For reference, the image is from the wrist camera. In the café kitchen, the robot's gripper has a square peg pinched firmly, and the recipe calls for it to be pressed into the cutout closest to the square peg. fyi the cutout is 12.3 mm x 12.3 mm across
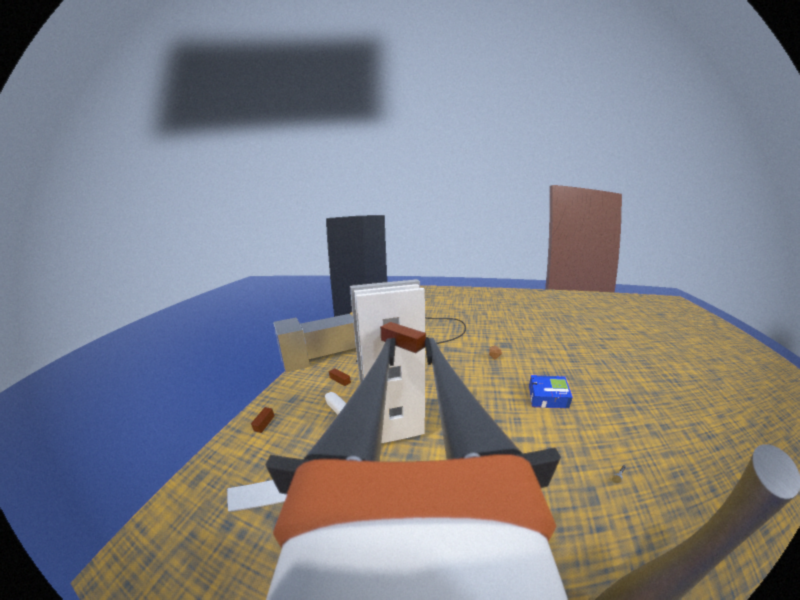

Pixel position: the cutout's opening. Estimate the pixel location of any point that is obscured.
(391, 326)
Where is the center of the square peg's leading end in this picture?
(385, 330)
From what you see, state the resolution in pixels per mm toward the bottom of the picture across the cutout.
1.3
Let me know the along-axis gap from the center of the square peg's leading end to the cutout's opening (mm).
6
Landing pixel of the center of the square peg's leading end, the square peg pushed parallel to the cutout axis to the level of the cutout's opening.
(383, 328)
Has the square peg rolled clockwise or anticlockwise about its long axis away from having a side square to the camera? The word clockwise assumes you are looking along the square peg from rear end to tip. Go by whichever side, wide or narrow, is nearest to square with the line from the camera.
anticlockwise
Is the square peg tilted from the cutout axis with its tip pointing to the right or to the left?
left
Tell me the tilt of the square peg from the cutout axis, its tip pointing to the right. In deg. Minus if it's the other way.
-34
